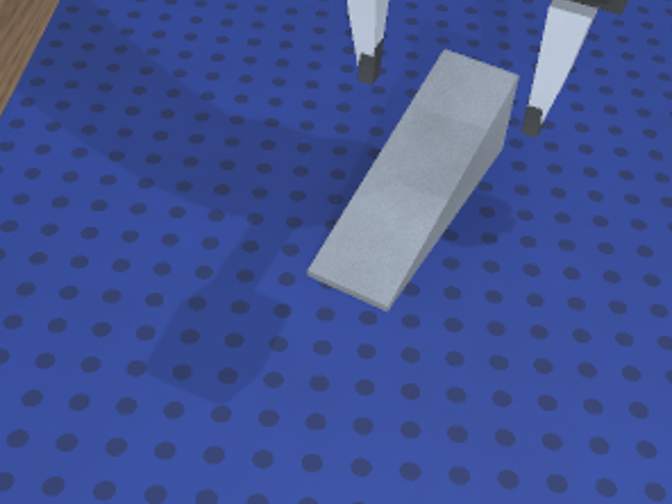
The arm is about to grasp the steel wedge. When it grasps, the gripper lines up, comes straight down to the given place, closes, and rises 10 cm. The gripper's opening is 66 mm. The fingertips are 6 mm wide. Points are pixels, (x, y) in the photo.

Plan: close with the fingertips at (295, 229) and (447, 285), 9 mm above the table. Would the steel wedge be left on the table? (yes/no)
yes
